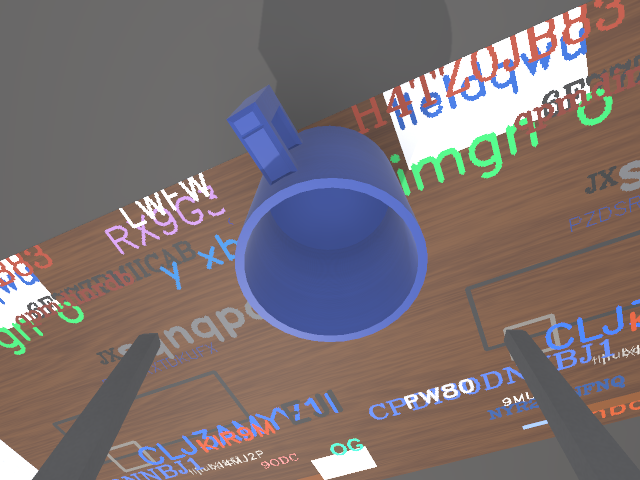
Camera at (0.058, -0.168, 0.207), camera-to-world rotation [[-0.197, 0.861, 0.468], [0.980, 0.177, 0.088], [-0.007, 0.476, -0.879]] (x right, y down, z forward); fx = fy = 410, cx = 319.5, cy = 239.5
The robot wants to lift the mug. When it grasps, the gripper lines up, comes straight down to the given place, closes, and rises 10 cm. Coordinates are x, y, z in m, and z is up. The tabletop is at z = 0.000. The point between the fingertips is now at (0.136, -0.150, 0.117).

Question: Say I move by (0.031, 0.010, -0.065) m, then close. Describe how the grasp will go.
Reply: It slips out as the fingers close.

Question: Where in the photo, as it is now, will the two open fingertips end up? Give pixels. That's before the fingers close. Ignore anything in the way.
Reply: (229, 296) and (443, 293)
